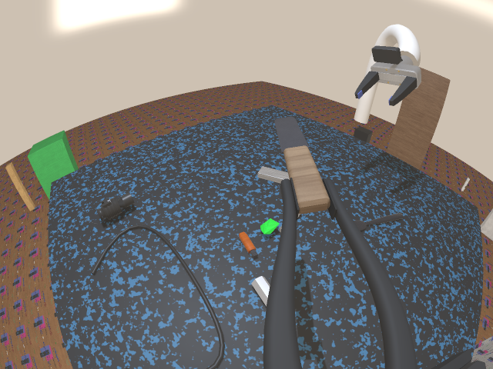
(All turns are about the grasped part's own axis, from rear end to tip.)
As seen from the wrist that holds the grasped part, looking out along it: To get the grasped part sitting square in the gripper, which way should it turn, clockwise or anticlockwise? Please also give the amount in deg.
12.3 degrees clockwise

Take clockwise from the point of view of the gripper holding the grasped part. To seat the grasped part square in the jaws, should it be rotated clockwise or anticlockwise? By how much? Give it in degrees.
12.3 degrees clockwise

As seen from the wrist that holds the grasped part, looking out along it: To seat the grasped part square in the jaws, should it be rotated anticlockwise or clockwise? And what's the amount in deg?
12.3 degrees clockwise
